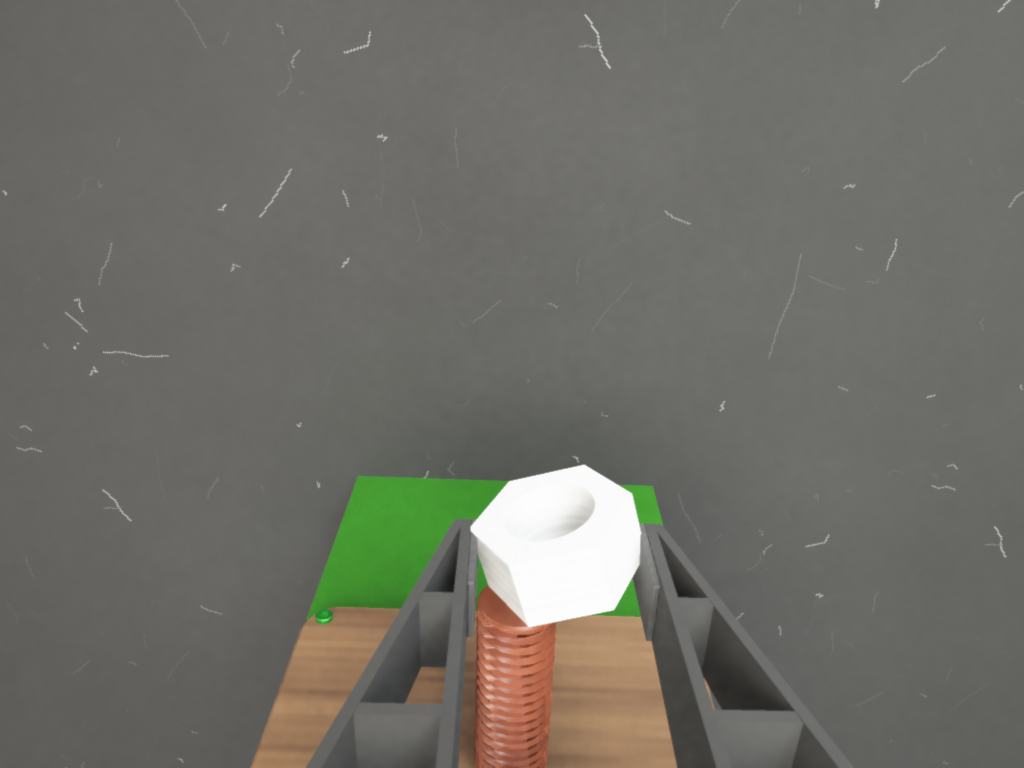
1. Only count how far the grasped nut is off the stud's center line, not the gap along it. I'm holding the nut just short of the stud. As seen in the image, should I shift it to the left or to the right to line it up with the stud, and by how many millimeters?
To the left, 8.9 mm

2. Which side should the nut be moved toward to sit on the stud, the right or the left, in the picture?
left

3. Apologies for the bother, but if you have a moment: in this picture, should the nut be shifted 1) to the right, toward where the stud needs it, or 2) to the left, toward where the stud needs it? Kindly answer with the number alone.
2

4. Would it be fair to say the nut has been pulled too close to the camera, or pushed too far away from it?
pulled

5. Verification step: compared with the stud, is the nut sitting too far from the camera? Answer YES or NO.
NO

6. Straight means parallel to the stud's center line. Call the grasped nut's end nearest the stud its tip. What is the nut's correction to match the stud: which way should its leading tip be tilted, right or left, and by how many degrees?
Left, 16 degrees
